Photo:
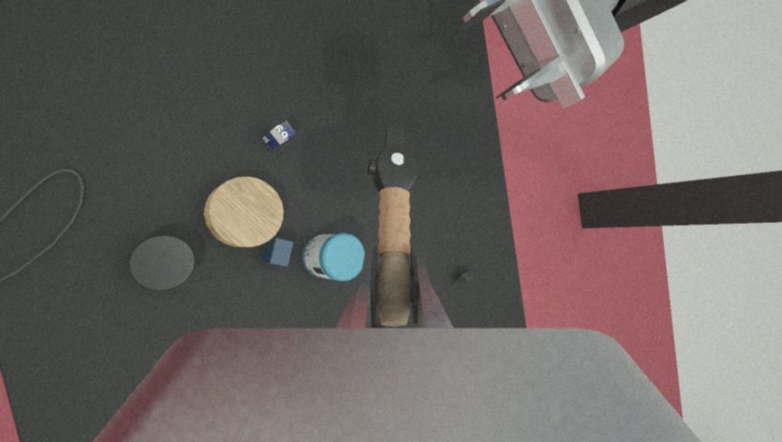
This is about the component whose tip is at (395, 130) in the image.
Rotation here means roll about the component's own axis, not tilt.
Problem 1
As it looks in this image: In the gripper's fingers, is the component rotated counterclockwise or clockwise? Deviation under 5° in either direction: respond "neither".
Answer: Clockwise
